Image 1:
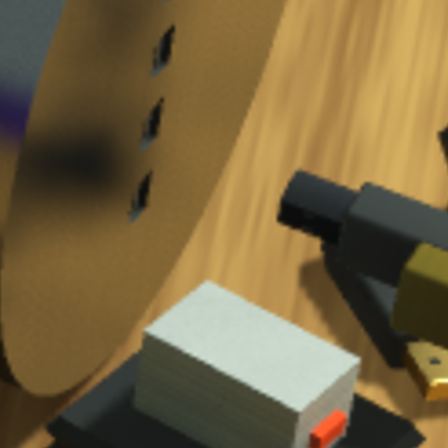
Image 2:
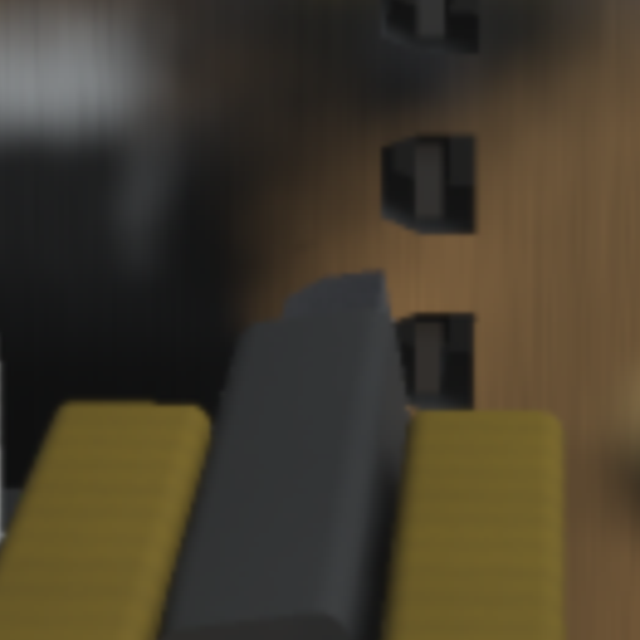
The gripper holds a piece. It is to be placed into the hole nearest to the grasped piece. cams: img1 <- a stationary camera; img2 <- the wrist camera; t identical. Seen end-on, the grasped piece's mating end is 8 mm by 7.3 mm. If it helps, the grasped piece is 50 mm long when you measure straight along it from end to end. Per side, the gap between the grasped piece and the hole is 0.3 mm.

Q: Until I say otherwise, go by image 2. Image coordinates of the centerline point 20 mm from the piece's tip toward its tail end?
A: (317, 456)
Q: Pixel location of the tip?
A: (342, 325)
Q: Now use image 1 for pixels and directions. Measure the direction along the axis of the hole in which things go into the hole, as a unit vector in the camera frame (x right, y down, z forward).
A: [-0.89, -0.35, 0.29]
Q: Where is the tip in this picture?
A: (286, 197)
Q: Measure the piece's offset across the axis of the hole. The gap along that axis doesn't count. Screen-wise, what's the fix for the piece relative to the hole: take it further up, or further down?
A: Take it further up on the screen.
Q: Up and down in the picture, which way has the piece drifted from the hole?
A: Down
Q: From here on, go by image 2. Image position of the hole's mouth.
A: (428, 184)
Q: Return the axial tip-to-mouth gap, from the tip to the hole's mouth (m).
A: 0.0279
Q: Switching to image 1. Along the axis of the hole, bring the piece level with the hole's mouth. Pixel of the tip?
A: (140, 142)
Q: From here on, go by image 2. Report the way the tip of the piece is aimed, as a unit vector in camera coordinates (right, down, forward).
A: [0.01, -0.23, 0.97]
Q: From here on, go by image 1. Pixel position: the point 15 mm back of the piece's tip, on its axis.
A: (366, 228)
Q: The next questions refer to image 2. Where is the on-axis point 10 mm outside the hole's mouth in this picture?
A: (419, 226)
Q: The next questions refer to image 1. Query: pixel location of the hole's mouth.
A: (151, 126)
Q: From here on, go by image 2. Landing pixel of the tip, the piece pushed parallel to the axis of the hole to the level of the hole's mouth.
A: (376, 193)
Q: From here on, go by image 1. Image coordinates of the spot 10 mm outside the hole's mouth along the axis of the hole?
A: (202, 146)
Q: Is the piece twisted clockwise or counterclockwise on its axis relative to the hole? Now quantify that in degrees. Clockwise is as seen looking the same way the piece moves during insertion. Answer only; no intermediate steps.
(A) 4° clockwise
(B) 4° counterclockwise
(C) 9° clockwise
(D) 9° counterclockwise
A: D
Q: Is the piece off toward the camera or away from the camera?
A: toward the camera
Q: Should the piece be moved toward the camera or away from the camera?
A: away from the camera
